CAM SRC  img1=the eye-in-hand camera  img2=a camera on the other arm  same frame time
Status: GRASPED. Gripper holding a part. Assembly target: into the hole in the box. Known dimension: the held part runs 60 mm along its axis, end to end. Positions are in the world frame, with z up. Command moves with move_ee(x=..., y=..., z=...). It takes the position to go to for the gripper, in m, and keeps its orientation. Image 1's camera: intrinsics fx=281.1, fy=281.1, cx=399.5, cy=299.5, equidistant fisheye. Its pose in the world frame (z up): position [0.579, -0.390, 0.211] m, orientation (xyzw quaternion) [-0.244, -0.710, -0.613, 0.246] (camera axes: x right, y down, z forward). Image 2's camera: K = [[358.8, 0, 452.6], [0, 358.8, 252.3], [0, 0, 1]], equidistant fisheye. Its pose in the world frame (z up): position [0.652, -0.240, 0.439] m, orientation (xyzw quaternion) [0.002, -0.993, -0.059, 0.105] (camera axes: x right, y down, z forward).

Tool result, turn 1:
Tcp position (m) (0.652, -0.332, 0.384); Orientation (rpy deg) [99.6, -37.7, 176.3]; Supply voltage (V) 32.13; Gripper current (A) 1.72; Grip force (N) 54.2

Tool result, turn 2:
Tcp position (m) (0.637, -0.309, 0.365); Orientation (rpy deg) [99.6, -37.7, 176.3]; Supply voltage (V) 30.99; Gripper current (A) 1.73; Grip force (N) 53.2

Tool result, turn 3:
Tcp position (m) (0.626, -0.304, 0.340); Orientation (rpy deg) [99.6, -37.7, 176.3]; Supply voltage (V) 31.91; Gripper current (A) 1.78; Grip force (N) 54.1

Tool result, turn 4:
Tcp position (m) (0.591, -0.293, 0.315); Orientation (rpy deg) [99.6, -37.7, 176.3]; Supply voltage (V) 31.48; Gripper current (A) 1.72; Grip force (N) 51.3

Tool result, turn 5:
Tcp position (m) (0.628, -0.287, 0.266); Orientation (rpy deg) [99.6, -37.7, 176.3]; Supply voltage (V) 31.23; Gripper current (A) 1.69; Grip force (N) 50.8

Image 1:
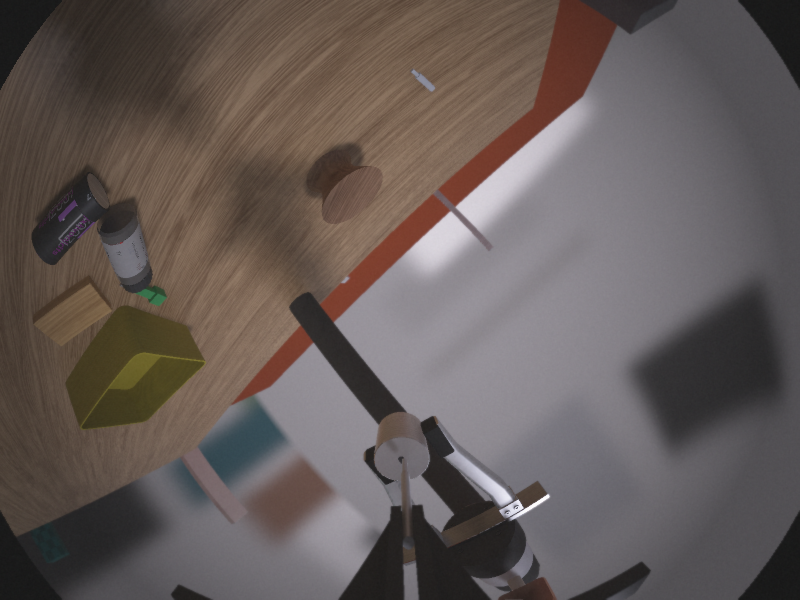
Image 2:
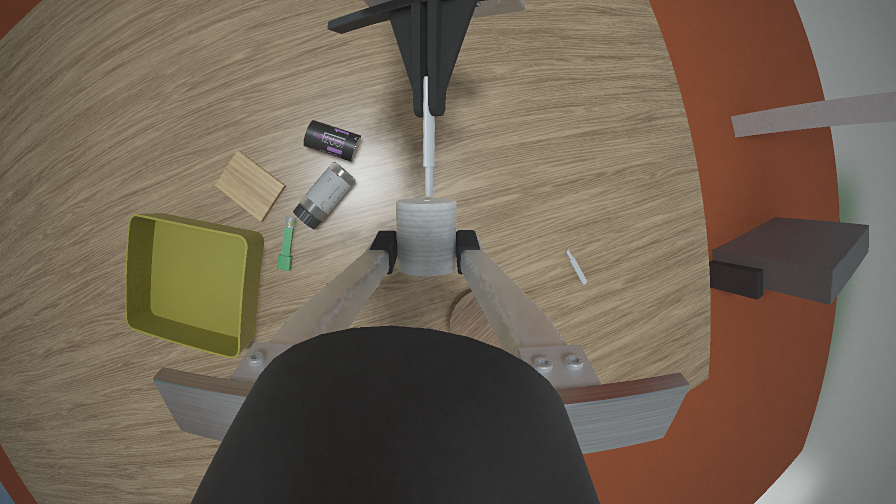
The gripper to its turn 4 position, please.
move_ee(x=0.591, y=-0.293, z=0.315)

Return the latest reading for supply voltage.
31.23 V
